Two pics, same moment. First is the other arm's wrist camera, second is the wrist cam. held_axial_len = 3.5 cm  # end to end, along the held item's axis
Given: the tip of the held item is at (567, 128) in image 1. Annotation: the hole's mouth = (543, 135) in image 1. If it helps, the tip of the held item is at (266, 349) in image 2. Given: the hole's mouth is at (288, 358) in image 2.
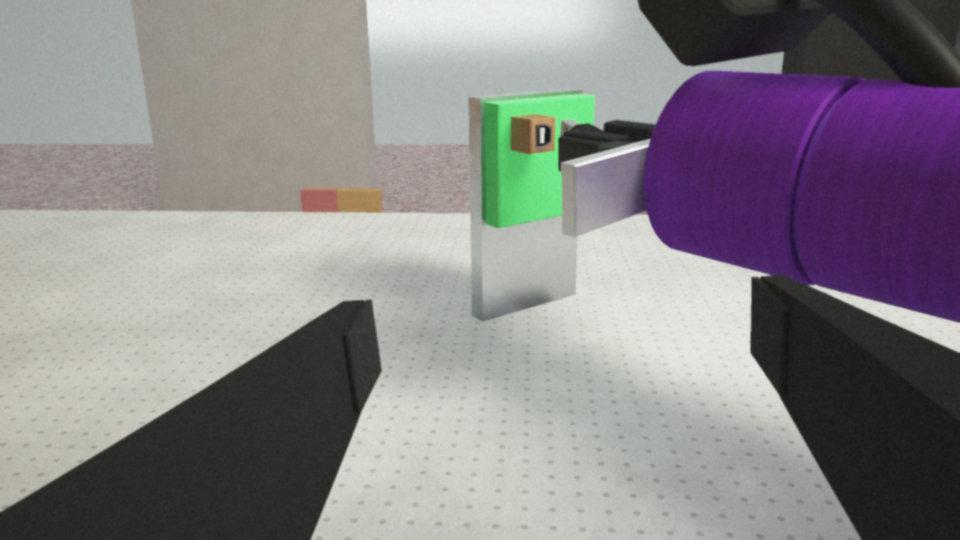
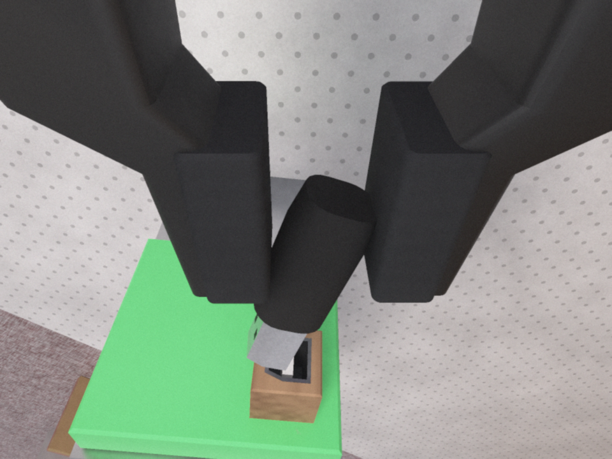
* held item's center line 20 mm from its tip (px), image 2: (304, 273)

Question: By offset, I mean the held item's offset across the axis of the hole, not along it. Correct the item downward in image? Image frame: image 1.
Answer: Yes

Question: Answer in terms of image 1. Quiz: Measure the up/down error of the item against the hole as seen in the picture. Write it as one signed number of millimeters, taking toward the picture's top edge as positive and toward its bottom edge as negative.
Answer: +5 mm
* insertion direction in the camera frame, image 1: [-0.58, -0.26, 0.77]
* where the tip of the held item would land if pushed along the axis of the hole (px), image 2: (263, 374)
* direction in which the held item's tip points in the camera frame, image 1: [-0.36, -0.44, 0.82]

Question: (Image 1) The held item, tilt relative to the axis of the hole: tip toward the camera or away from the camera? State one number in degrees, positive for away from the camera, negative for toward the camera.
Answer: 12

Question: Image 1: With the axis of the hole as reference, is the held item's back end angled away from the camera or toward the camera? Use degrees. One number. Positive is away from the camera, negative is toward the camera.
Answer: -12

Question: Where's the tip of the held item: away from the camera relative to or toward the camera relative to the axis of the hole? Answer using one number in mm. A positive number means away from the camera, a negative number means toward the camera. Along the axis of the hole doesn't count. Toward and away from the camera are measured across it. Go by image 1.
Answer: 4
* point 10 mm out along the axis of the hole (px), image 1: (558, 138)

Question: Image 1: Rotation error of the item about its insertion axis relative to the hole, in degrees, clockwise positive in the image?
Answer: -3

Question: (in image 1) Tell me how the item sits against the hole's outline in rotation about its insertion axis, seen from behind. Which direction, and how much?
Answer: Counterclockwise, 3 degrees
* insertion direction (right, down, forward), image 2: [-0.09, 0.71, 0.70]

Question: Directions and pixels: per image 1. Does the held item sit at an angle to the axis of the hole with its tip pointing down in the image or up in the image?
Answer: up
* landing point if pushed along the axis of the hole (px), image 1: (552, 125)
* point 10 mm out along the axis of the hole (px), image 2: (292, 333)

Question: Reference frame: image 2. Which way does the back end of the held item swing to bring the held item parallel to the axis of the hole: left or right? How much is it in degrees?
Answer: 14 degrees left
